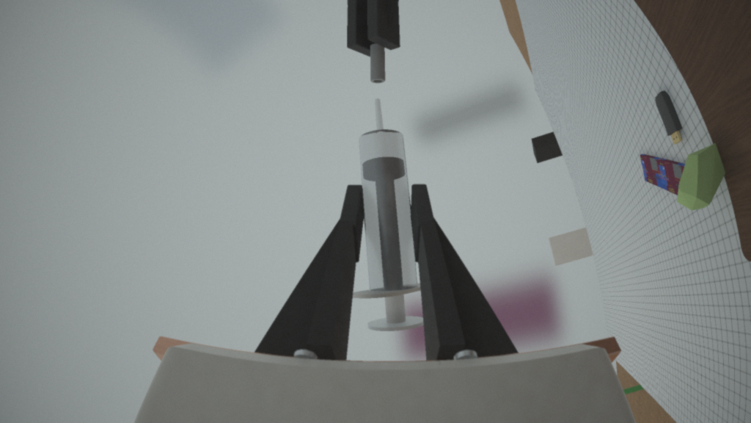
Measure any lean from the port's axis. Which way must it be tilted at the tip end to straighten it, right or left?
right
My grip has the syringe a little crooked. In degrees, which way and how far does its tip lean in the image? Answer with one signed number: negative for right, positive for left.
4°
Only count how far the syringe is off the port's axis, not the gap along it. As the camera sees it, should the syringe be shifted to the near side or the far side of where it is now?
the near side
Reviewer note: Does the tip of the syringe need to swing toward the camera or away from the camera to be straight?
The tip needs to swing 14° toward the camera.
